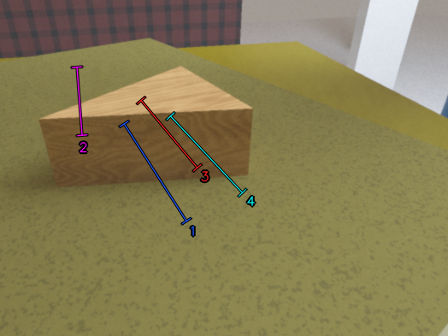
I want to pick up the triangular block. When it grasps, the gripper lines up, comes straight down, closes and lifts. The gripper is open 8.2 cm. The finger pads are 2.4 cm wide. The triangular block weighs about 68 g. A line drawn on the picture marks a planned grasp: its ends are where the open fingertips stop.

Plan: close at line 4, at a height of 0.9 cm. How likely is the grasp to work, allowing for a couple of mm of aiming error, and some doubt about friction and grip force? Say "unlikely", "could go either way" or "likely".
unlikely
